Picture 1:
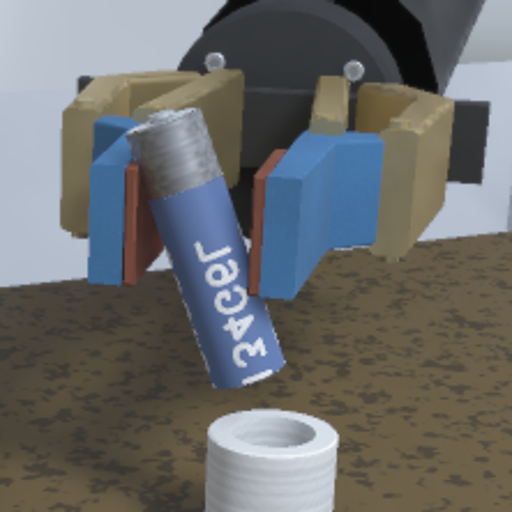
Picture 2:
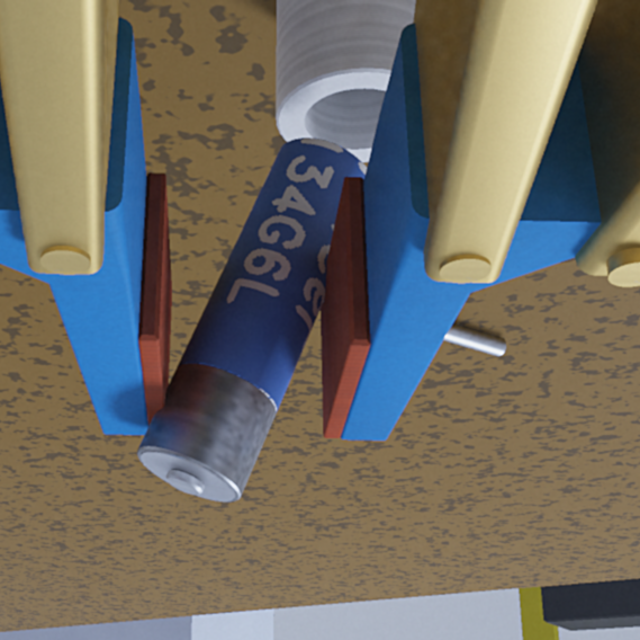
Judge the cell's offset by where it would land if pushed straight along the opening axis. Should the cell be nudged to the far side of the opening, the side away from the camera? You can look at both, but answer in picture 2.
Yes

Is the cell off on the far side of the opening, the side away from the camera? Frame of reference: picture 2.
No

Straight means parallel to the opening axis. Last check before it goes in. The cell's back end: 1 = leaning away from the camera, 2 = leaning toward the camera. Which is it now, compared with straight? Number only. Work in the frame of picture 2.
2

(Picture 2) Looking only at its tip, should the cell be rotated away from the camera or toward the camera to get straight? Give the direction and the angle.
Toward the camera, 5°

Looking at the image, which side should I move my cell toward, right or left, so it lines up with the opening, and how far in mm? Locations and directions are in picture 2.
Right, 5 mm

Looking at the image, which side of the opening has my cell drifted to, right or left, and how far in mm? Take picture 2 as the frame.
Left, 5 mm

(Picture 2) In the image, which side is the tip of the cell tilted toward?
Right
